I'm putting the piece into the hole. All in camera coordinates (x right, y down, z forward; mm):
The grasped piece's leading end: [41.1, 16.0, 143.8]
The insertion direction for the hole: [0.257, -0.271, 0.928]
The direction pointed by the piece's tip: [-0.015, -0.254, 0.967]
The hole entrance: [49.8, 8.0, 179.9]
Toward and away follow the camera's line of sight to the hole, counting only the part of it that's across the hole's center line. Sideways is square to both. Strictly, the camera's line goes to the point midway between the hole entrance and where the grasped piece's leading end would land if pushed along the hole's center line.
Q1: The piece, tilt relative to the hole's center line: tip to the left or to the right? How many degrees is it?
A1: left, 16°
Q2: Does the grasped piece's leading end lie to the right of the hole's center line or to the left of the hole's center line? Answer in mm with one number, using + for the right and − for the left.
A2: 1.3
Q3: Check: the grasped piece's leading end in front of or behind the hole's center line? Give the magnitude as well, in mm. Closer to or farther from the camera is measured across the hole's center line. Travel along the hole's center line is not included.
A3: in front, 2.4 mm
